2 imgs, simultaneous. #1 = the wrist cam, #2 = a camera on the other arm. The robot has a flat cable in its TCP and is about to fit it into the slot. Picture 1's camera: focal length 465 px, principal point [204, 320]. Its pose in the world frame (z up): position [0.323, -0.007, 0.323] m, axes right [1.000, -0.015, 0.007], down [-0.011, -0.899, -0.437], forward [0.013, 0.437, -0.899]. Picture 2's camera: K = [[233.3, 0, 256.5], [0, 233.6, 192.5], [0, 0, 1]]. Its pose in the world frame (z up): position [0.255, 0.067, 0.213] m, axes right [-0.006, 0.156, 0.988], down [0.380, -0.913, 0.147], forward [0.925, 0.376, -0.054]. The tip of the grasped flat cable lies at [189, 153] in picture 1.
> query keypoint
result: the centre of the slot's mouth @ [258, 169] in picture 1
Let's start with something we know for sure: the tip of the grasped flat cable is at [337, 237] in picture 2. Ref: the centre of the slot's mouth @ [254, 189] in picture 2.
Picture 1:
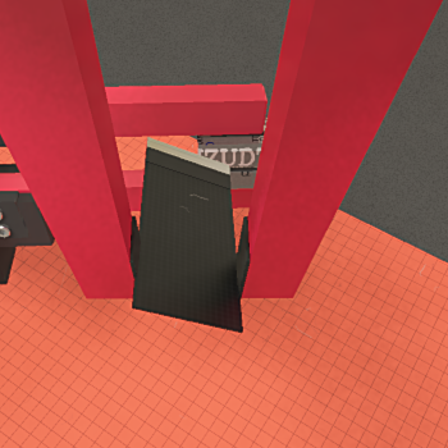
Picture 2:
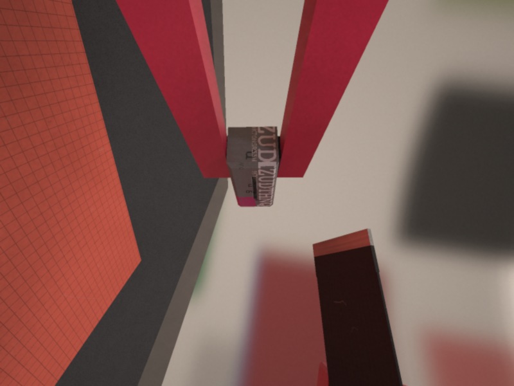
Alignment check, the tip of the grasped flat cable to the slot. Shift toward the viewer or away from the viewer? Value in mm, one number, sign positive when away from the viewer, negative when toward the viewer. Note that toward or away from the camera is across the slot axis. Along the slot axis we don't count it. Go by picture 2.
+19
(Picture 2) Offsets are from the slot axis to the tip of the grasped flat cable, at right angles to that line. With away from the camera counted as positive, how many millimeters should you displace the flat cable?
19 mm
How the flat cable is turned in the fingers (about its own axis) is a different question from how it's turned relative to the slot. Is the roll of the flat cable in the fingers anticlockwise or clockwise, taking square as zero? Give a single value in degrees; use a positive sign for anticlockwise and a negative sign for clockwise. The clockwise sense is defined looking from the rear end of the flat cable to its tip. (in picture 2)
-21
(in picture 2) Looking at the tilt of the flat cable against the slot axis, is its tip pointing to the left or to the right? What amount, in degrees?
Left, 1°
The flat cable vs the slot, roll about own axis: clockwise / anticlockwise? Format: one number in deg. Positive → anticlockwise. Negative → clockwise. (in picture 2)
-24
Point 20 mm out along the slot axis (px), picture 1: [263, 210]
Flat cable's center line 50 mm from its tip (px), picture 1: [189, 304]
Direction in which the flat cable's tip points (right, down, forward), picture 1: [-0.02, -0.80, 0.59]
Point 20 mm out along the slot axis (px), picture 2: [254, 238]
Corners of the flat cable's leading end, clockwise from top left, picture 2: [312, 244], [367, 228], [370, 228], [315, 244]
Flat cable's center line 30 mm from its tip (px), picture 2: [357, 364]
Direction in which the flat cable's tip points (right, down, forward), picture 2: [-0.03, -0.93, 0.37]
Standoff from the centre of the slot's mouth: 24 mm
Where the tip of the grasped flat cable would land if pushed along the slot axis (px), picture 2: [326, 162]
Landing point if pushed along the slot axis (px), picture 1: [189, 102]
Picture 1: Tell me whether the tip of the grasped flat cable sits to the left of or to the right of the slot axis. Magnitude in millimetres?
Left, 20 mm
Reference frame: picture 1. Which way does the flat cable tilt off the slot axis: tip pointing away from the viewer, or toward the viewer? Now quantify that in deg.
Away, 1°
